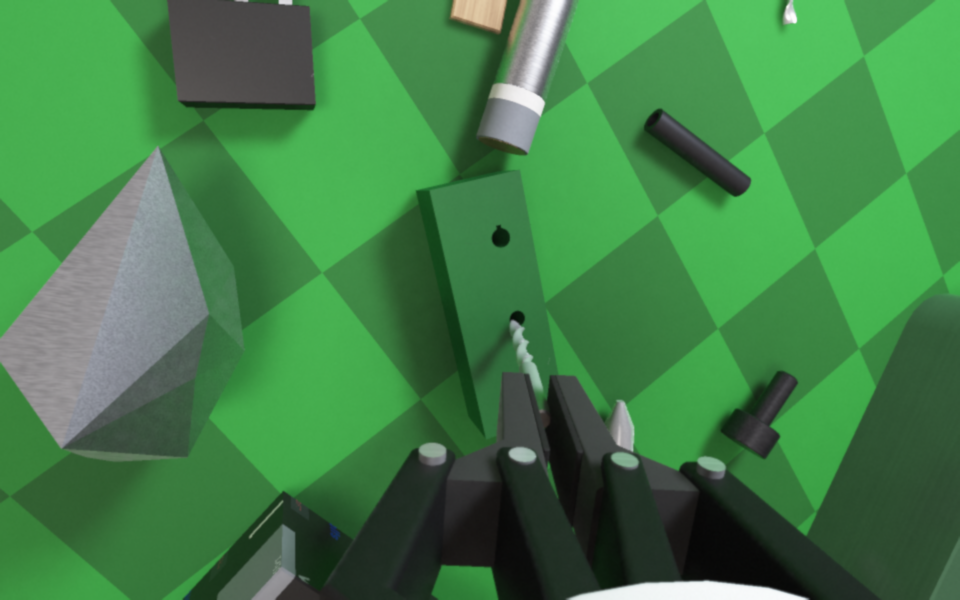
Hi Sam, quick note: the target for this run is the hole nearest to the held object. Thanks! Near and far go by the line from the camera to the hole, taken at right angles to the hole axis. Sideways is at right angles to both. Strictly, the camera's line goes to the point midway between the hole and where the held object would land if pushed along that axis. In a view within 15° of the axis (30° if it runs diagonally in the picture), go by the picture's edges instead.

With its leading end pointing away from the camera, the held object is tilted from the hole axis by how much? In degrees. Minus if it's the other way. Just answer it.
10
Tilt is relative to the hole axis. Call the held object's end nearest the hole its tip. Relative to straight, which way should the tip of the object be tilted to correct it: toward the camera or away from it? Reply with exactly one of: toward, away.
toward
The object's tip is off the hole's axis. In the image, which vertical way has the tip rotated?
Up
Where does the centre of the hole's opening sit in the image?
(517, 318)
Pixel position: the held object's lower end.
(515, 325)
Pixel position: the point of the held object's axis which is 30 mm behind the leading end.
(525, 360)
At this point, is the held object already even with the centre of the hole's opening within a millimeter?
yes
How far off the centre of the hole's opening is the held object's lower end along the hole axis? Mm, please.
0.5 mm
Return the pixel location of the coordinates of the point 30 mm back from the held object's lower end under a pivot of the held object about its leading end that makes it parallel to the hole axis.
(553, 348)
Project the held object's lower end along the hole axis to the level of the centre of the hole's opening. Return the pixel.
(515, 325)
